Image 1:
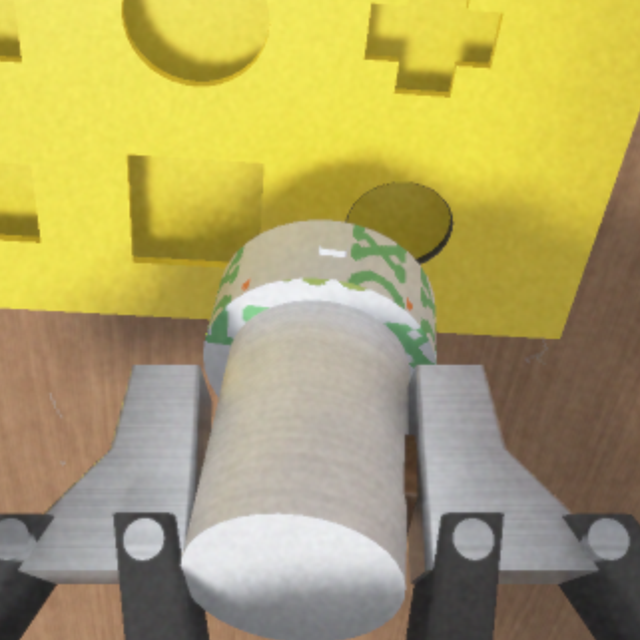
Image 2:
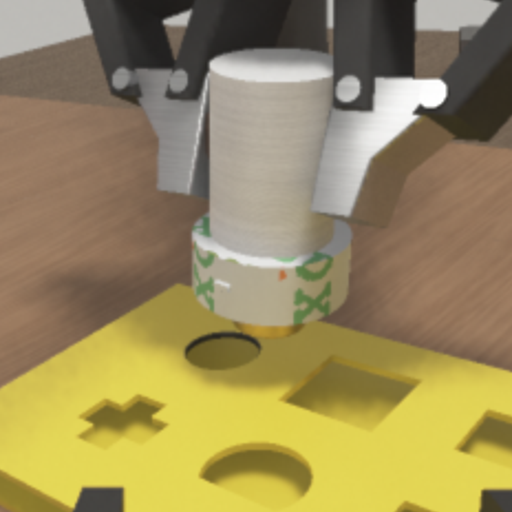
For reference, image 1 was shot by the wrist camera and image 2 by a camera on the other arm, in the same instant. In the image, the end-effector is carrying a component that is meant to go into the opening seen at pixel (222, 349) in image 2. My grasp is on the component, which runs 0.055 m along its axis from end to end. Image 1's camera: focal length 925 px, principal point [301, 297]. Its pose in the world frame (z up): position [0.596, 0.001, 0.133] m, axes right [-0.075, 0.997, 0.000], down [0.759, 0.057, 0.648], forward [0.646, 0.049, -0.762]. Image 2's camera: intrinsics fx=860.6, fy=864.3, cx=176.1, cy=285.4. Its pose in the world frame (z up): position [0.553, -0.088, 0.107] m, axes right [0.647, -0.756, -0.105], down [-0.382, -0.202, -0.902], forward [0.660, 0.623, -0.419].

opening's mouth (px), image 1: [398, 227]
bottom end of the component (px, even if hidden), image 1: [330, 274]
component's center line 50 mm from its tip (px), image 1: [296, 544]
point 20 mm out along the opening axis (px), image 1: [409, 308]
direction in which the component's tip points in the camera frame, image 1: [0.10, -0.64, 0.76]
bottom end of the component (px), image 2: [268, 319]
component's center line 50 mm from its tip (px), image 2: [275, 91]
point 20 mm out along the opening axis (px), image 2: [214, 269]
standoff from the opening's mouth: 9.0 mm
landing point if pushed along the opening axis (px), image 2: [271, 355]
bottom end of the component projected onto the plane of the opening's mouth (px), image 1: [328, 240]
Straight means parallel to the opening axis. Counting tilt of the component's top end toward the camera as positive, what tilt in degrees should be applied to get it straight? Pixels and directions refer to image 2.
-3.3°
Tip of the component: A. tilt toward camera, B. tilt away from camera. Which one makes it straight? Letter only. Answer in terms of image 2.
A
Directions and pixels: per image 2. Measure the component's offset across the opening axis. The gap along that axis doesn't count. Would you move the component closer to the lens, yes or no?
No
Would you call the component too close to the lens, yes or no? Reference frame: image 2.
Yes
